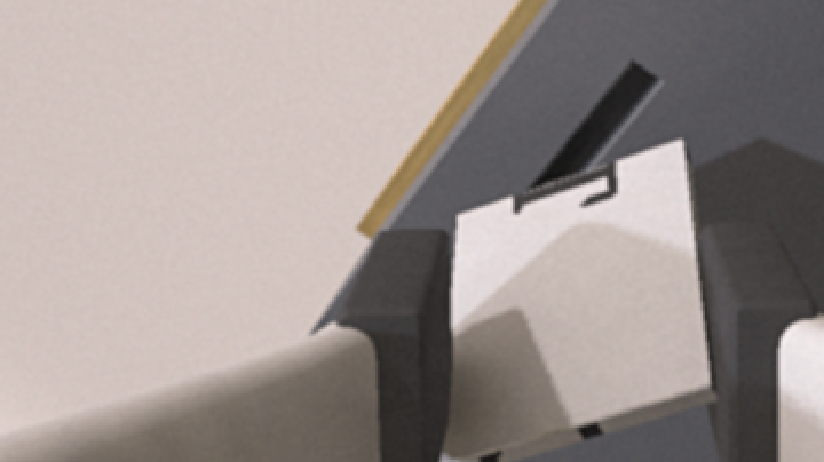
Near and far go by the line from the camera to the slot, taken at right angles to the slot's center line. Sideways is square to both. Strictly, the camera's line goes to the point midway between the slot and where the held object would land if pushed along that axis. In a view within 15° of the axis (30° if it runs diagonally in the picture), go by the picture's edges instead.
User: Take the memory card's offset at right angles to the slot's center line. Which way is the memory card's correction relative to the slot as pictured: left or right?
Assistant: Left
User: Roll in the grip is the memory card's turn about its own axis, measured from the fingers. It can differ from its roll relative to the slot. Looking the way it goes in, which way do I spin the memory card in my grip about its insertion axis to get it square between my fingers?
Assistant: Clockwise
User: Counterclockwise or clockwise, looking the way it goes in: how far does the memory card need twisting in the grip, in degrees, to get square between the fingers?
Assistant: clockwise, 22 degrees
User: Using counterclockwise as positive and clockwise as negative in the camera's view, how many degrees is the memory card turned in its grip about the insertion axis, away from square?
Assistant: +22°
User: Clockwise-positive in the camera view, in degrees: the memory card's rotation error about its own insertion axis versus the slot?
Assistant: 35°
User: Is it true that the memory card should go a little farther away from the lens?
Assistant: Yes
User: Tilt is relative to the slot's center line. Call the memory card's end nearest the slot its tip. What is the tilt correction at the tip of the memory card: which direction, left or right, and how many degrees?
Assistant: Right, 17°
